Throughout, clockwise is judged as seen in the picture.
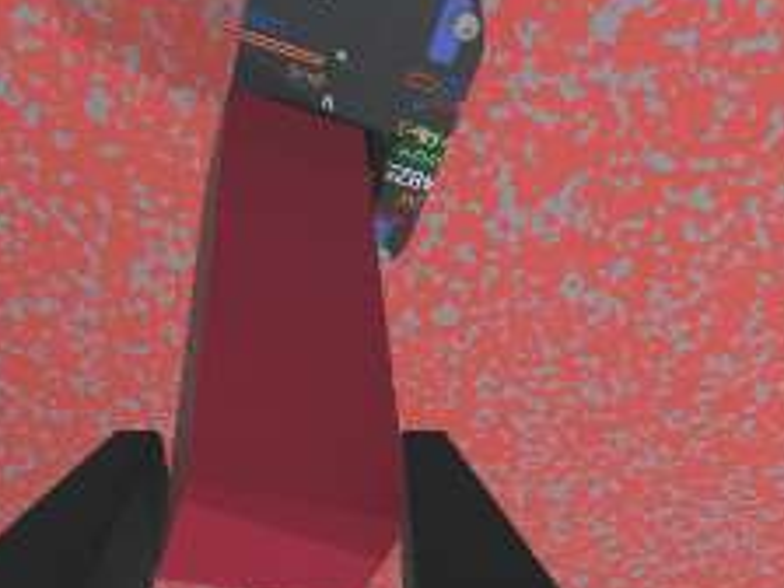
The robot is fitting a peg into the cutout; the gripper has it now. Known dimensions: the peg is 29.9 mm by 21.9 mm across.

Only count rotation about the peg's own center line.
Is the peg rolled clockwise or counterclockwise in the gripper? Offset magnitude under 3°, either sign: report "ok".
Clockwise
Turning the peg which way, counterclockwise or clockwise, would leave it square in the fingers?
Counterclockwise
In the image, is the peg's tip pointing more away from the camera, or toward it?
Away
